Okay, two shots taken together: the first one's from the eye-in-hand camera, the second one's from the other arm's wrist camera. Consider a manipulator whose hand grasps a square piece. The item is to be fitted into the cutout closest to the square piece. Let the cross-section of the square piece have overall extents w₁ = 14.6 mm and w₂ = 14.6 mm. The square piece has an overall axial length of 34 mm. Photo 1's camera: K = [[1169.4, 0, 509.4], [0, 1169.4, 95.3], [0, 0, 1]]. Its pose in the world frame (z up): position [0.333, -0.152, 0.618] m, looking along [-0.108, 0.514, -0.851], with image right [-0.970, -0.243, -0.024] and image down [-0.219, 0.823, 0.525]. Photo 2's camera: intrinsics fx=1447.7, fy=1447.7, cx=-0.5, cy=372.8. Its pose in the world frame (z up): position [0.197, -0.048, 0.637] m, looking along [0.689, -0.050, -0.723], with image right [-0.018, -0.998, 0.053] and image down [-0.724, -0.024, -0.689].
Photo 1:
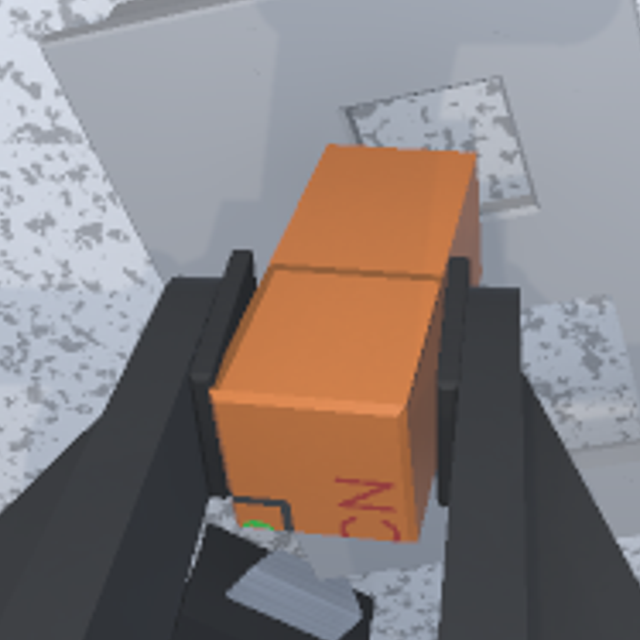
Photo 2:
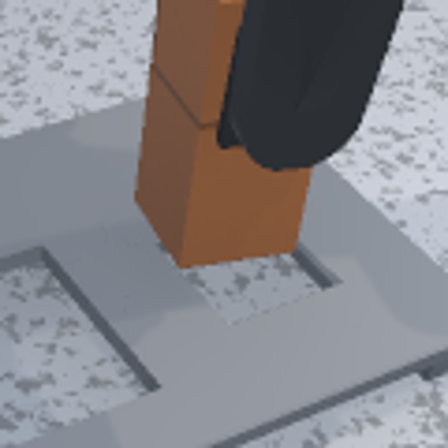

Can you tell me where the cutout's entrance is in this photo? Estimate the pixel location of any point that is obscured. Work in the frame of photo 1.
[441, 161]
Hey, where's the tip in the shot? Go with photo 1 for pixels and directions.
[407, 206]
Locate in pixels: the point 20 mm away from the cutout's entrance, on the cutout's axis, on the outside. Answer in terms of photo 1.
[423, 297]
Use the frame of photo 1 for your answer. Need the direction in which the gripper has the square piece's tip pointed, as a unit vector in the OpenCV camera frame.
[0.13, -0.51, 0.85]
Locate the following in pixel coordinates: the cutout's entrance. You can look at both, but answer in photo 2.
[245, 260]
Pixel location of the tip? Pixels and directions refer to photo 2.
[212, 229]
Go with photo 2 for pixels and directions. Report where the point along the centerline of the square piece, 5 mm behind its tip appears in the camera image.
[218, 194]
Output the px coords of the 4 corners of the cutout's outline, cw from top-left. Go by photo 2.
[156, 240], [259, 205], [335, 281], [230, 320]
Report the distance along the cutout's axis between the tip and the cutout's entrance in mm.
2.8 mm
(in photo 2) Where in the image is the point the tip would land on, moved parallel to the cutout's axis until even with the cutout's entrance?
[208, 247]
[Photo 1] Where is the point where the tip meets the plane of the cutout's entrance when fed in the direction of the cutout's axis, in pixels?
[410, 189]
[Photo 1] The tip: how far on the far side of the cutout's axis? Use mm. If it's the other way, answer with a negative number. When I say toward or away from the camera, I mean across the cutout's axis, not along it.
3.9
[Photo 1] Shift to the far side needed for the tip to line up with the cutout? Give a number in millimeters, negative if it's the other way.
-3.9
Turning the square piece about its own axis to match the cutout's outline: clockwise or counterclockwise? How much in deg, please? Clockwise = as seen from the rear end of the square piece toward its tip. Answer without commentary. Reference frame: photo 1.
Counterclockwise, 13 degrees
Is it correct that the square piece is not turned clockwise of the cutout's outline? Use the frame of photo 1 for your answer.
No
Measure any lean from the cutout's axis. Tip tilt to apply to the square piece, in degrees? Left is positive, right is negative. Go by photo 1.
+6°
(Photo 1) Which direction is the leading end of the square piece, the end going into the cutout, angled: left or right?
right
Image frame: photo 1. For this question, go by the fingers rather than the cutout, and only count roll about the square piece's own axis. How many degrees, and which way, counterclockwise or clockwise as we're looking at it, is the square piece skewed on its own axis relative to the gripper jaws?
3 degrees counterclockwise
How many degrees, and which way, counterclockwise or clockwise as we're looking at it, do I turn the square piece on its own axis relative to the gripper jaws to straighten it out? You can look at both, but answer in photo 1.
3 degrees clockwise
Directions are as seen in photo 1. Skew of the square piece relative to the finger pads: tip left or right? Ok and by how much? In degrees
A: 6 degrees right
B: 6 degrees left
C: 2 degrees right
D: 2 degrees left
A
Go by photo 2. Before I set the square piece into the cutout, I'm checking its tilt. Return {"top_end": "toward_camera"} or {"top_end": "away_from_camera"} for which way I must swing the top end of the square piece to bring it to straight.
{"top_end": "toward_camera"}
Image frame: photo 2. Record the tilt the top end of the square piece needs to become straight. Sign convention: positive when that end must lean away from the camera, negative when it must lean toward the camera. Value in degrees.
-6°
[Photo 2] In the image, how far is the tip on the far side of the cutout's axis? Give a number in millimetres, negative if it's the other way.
1.1
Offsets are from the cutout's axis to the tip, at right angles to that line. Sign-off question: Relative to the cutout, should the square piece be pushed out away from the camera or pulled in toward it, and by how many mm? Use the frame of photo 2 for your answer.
In toward the camera, 1.1 mm
